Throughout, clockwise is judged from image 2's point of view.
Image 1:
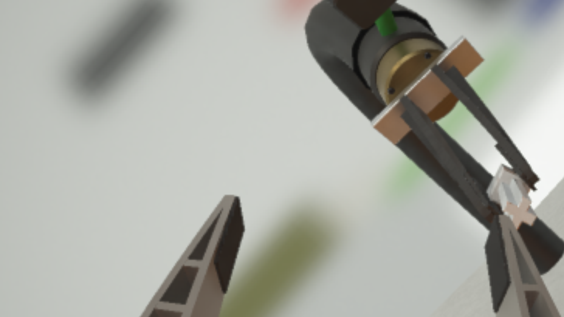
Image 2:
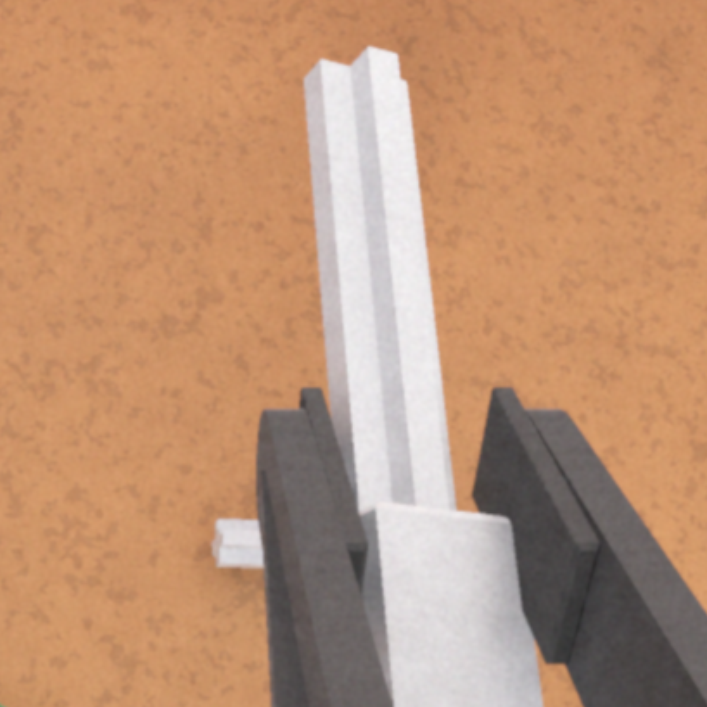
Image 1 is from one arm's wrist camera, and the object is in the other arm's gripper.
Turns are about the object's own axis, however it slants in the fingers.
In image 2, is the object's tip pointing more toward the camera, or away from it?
Away
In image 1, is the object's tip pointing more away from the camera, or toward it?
Toward
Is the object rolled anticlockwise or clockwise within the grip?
Clockwise
